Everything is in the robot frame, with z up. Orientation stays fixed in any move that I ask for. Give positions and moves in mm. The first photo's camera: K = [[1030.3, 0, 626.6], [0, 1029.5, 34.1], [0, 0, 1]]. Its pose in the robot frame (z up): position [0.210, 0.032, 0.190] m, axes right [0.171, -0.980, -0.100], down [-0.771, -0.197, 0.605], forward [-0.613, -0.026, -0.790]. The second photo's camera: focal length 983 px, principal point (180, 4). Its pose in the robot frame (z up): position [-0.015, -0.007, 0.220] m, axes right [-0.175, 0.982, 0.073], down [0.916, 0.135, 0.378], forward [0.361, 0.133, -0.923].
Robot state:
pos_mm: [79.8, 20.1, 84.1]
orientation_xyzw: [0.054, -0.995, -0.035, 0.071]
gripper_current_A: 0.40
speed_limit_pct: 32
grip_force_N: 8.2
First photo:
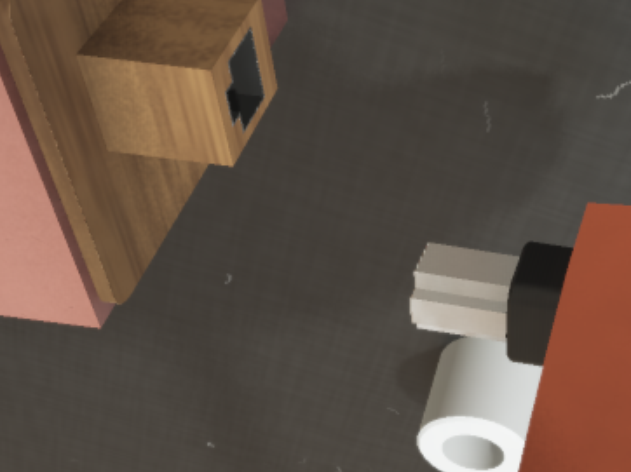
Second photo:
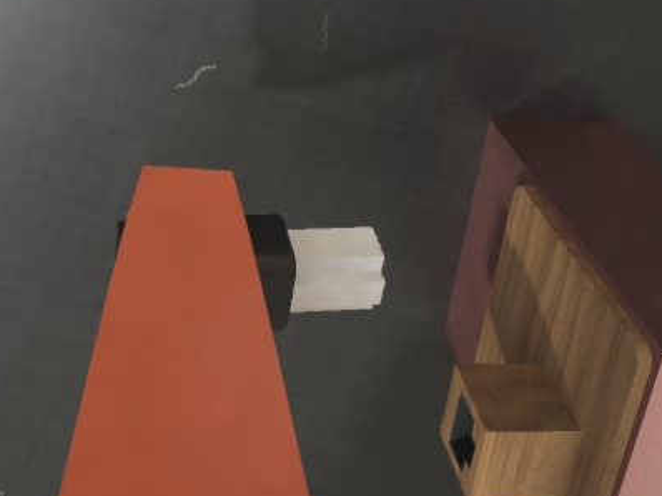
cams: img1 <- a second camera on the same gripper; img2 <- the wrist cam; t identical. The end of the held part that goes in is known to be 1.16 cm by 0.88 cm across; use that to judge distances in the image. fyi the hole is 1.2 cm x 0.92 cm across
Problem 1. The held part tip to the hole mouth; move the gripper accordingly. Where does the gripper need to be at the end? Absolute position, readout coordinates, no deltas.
[114.2, 46.1, 82.5]

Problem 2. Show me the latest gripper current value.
0.40 A
